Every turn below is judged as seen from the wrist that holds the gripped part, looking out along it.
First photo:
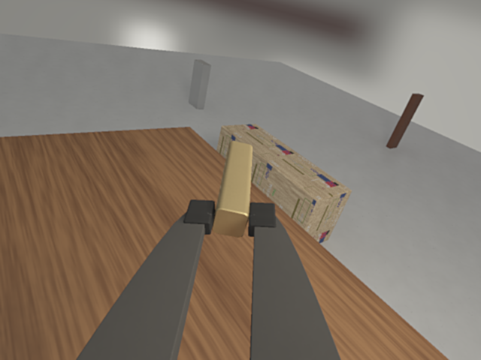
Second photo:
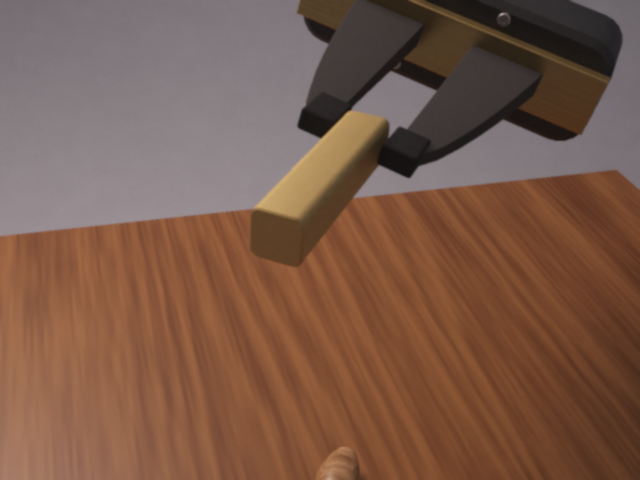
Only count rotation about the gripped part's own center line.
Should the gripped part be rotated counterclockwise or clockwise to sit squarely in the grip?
counterclockwise
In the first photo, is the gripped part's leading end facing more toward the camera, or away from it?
away
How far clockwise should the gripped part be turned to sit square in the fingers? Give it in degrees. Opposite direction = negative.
-12
